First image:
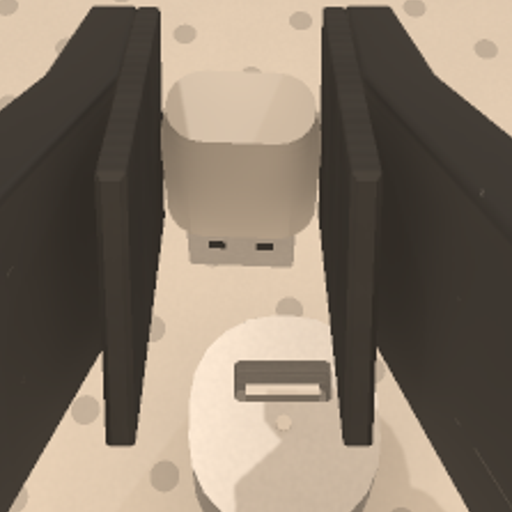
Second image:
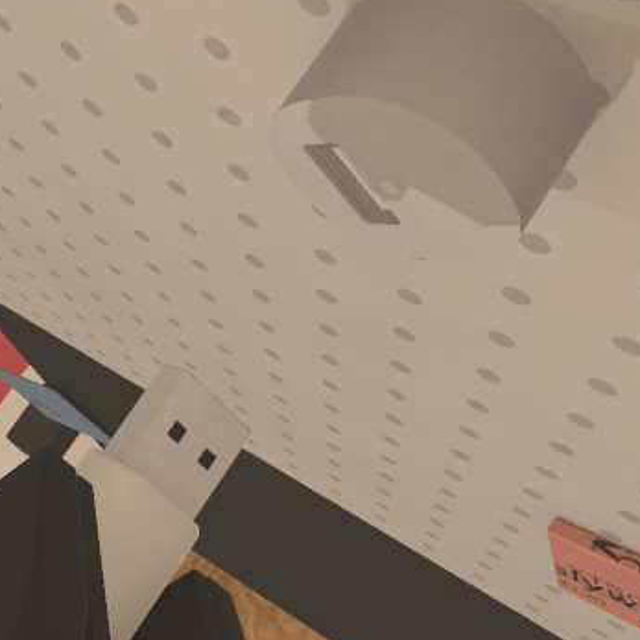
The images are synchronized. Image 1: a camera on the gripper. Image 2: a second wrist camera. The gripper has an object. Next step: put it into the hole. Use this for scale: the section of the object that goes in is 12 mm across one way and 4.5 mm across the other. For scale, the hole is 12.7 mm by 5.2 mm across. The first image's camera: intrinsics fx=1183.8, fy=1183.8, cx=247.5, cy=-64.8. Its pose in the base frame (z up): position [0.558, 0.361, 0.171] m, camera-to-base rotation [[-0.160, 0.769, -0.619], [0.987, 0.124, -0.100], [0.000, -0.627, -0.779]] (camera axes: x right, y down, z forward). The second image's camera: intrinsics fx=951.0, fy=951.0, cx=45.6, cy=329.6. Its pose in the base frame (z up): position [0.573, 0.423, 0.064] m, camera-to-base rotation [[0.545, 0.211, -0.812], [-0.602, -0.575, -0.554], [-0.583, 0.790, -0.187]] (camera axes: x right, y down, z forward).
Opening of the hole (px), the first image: (282, 380)
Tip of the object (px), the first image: (242, 248)
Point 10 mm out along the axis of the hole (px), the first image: (284, 353)
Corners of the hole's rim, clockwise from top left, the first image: (234, 360), (330, 360), (332, 401), (234, 401)
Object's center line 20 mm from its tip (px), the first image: (241, 167)
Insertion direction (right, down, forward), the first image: [0.00, 0.63, 0.78]
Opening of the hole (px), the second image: (351, 185)
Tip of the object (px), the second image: (208, 398)
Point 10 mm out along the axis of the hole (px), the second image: (300, 259)
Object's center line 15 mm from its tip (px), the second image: (130, 512)
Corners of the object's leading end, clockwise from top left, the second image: (163, 362), (188, 369), (253, 433), (227, 423)
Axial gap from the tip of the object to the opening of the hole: 26 mm
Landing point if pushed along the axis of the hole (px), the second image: (332, 217)
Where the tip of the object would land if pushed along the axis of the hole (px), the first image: (242, 328)
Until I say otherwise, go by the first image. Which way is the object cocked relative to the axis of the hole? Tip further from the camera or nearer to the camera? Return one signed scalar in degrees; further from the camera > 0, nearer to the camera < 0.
0
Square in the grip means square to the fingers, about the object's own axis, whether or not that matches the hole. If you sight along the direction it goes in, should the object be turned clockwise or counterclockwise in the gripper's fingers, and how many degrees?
Counterclockwise, 2 degrees
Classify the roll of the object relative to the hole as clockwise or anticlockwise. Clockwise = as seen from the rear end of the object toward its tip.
Clockwise
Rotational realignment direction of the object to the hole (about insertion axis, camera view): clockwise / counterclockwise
counterclockwise
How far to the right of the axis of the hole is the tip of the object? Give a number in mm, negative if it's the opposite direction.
-5
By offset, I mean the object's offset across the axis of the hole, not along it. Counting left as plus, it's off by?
5 mm
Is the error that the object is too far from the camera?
Yes
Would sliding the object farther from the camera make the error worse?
Yes
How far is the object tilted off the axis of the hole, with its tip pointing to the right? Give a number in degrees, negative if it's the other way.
0
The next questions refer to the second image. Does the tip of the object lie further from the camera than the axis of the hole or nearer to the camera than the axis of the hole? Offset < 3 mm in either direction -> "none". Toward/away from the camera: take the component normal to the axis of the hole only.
Further
